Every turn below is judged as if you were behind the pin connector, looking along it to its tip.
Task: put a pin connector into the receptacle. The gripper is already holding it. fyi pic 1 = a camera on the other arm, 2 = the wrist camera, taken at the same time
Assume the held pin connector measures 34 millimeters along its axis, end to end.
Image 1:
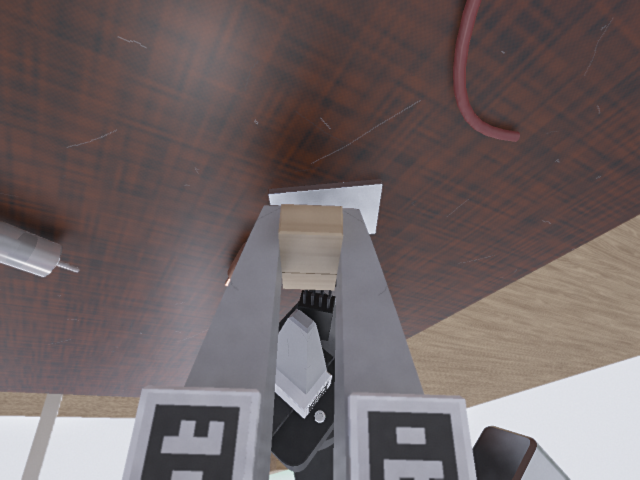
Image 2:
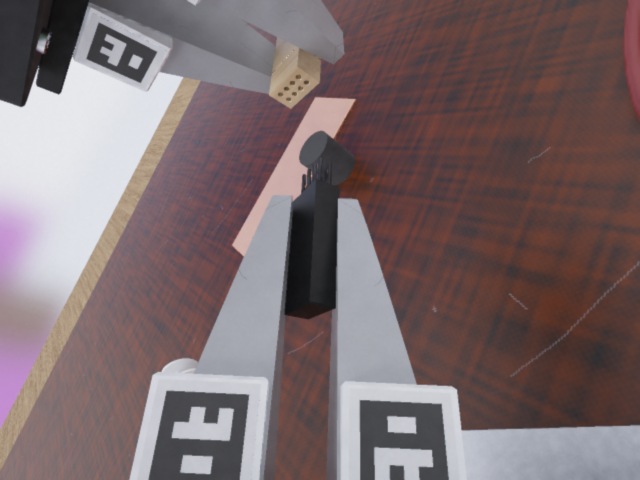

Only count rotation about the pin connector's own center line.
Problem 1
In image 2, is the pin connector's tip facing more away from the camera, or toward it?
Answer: Away

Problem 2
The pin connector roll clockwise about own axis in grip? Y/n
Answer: Yes
